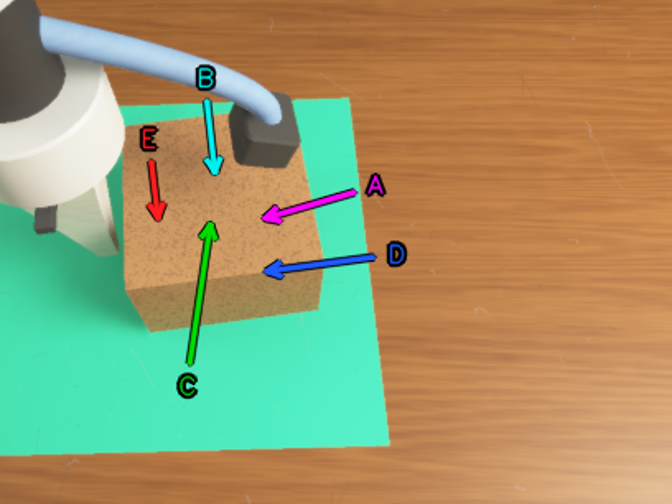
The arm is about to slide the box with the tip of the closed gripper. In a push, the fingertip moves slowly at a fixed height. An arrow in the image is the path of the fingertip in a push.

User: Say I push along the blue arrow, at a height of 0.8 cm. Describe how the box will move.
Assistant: It slides, and turns clockwise by about 10° (seen from above).

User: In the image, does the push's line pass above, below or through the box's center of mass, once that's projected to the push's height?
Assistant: Below it

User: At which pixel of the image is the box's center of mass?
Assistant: (221, 219)

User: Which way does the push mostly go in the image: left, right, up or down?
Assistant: left

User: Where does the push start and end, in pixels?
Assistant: From (373, 257) to (267, 271)
